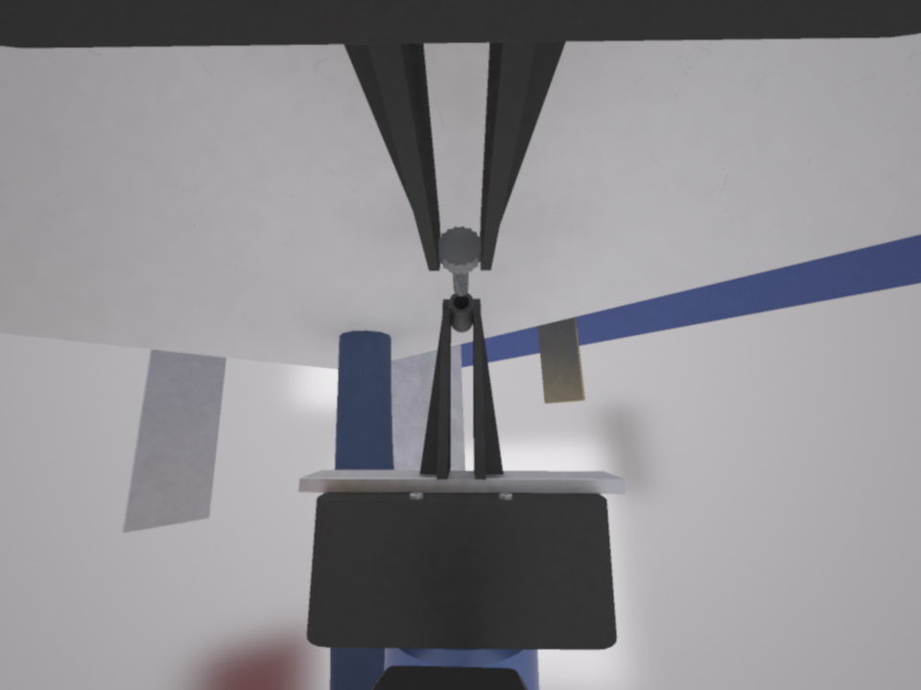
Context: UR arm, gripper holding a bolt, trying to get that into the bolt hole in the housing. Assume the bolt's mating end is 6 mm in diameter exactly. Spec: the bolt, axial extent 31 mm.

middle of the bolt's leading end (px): [461, 289]
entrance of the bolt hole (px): [461, 302]
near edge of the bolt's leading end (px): [461, 296]
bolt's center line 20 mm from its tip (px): [460, 263]
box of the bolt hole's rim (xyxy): [453, 294, 469, 309]
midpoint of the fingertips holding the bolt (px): [460, 255]
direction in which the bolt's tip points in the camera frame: [0.01, 0.30, 0.95]
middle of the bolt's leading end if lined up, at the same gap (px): [461, 289]
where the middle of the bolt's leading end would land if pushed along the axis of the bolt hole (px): [461, 302]

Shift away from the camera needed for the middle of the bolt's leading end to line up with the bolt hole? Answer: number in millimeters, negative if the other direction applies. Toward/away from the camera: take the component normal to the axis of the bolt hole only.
0.0

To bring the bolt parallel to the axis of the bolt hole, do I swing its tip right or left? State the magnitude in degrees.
0.0°
